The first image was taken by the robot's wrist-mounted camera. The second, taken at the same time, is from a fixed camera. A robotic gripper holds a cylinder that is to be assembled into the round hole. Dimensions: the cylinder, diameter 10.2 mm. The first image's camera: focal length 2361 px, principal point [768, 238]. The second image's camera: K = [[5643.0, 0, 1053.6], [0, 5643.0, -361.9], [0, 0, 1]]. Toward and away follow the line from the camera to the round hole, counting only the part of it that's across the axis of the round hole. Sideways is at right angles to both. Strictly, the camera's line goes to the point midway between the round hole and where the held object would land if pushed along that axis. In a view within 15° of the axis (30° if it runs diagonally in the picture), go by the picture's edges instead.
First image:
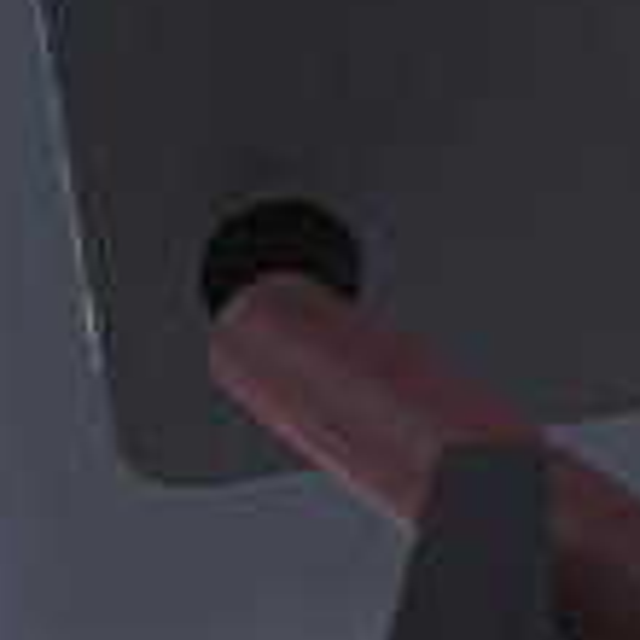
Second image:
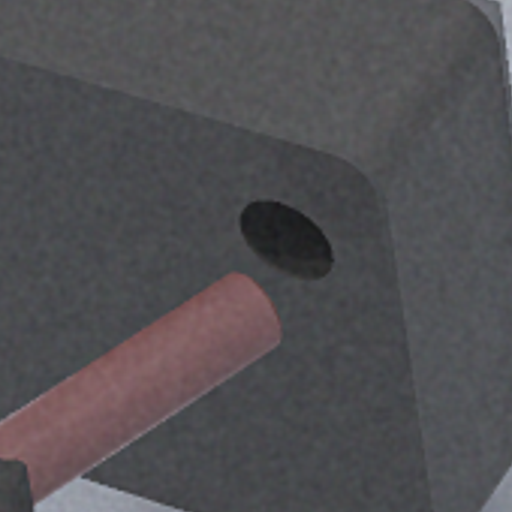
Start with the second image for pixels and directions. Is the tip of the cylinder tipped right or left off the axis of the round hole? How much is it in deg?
right, 19°
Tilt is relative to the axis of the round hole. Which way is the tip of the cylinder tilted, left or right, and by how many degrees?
Right, 19 degrees
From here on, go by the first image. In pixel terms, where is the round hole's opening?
[282, 275]
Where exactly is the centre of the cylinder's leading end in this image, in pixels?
[268, 335]
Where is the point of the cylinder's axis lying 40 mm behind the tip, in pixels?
[580, 556]
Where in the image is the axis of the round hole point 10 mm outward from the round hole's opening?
[298, 327]
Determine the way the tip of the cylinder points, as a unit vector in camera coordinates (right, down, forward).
[-0.63, -0.31, 0.71]
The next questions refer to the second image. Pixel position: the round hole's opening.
[286, 240]
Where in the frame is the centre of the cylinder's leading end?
[258, 306]
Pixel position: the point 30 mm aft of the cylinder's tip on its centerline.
[51, 441]
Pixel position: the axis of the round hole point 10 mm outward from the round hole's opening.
[244, 297]
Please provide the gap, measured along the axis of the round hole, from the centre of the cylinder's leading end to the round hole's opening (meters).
0.0107 m
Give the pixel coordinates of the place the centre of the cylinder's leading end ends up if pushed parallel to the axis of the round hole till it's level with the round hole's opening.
[303, 245]
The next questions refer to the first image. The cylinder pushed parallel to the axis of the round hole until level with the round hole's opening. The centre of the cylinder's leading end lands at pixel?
[252, 279]
